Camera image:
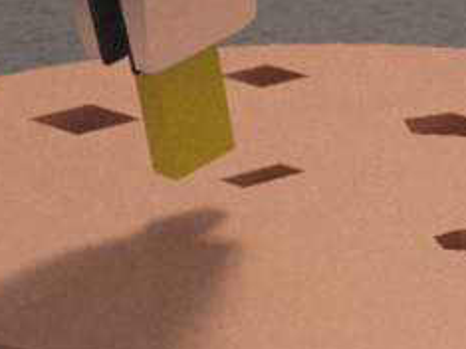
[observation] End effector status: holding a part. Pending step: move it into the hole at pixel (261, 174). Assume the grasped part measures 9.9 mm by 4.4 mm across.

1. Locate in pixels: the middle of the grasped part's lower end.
(195, 160)
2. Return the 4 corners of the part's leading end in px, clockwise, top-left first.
(153, 172), (212, 140), (235, 147), (177, 181)
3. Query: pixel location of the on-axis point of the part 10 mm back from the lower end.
(181, 87)
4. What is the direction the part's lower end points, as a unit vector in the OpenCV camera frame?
[0.17, 0.87, 0.46]
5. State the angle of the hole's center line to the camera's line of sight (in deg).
73.1 deg
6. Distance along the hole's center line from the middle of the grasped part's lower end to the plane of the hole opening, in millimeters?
6.3 mm
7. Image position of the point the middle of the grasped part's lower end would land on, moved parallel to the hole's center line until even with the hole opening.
(195, 209)
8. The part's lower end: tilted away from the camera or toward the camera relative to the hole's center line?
away
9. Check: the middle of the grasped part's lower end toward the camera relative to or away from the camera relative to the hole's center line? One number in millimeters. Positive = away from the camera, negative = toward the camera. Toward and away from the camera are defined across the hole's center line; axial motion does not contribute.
-14.2
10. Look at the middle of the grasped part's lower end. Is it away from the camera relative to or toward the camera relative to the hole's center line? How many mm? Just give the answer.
toward, 14.2 mm
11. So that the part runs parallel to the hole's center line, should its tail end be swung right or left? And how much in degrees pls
right, 8.7 deg
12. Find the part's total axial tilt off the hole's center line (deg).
13.0 deg
